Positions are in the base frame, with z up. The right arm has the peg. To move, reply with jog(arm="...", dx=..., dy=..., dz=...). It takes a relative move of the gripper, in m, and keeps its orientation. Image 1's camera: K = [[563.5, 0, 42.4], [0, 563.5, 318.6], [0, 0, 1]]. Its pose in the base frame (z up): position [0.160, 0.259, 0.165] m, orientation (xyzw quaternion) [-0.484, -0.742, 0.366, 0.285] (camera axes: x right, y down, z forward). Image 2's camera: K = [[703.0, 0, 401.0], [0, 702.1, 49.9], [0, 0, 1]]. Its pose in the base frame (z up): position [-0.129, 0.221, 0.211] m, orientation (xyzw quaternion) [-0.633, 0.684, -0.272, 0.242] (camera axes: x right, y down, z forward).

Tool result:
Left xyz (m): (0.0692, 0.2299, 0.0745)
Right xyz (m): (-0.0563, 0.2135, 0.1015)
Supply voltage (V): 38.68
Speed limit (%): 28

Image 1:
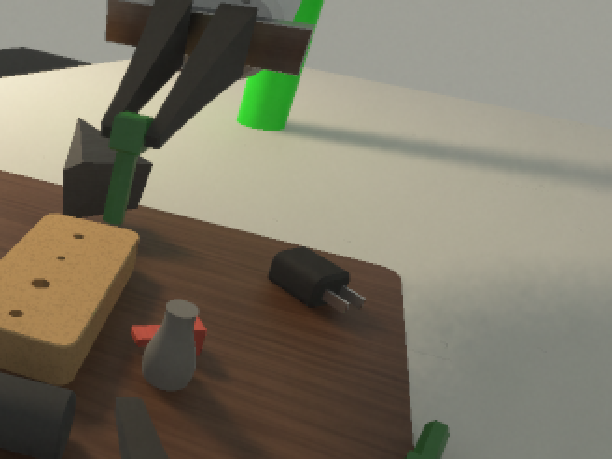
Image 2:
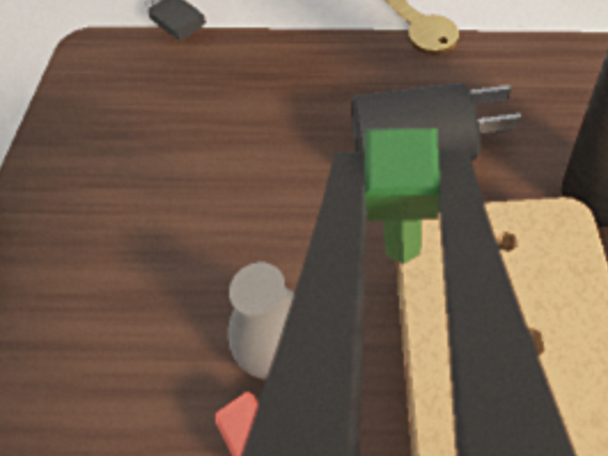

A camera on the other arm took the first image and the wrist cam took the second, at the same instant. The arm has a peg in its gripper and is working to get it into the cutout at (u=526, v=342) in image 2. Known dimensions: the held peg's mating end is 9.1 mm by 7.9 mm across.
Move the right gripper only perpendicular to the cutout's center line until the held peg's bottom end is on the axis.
jog(arm="right", dx=-0.0079, dy=-0.0329, dz=0.0000)
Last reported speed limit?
28%
